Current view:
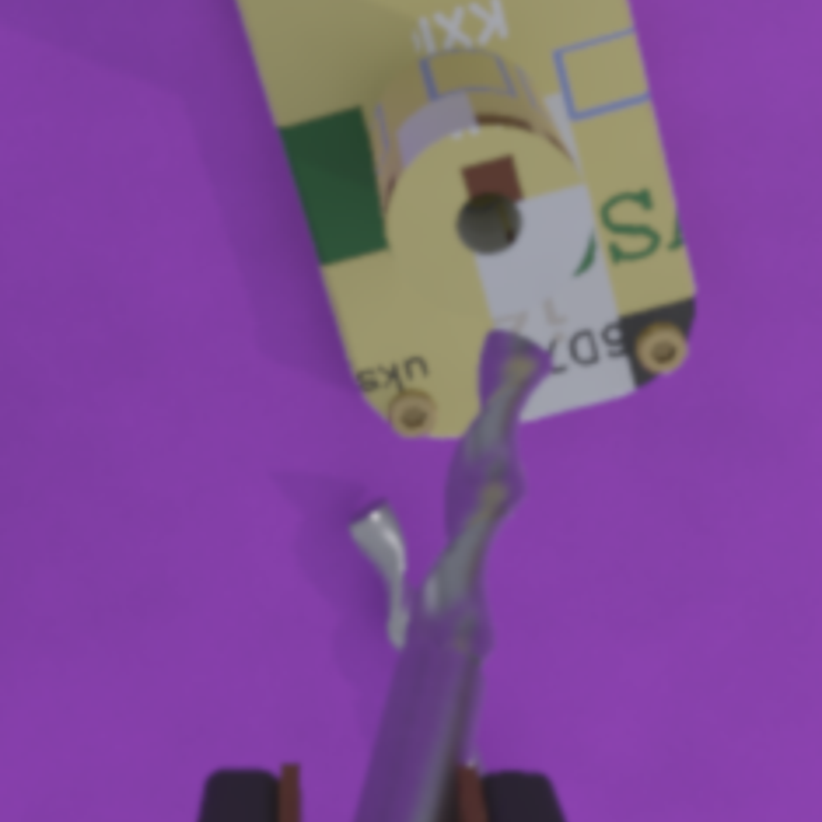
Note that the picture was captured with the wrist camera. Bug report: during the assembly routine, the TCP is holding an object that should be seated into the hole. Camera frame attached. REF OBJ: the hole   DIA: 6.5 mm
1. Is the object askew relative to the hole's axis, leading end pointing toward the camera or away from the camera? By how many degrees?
7 degrees toward

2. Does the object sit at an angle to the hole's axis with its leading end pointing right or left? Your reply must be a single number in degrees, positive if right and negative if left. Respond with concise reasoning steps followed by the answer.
Leading end at (519, 348)
30 mm back along its center line: (457, 607)
If it were straight, that would be at (578, 539)
The difference has a component of 137.4 px left
At about 14.82 px/mm, that's 137.4 / 14.82 = 9.3 mm
Its tail end leans asin(9.3 / 30) = 18° that way, so its leading end points right
Final answer: 18

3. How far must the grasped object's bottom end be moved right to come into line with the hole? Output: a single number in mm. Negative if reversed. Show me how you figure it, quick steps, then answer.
Leading end at (519, 348), hole at (489, 224)
Gap along the axis ≈ 26.6 mm
Pushed straight in, it lands at (484, 233)
Its miss has a component of 7.0 px left
Scale that way ≈ 10.37 px/mm
Offset = 7.0 / 10.37 = 0.7 mm
Final answer: 0.7
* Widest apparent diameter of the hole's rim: 68 px
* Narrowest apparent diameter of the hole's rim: 62 px
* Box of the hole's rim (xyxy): [455, 192, 522, 255]
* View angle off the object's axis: 38 degrees
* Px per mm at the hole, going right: 10.4
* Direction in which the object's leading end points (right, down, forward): [0.26, -0.51, 0.82]
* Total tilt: 19 degrees
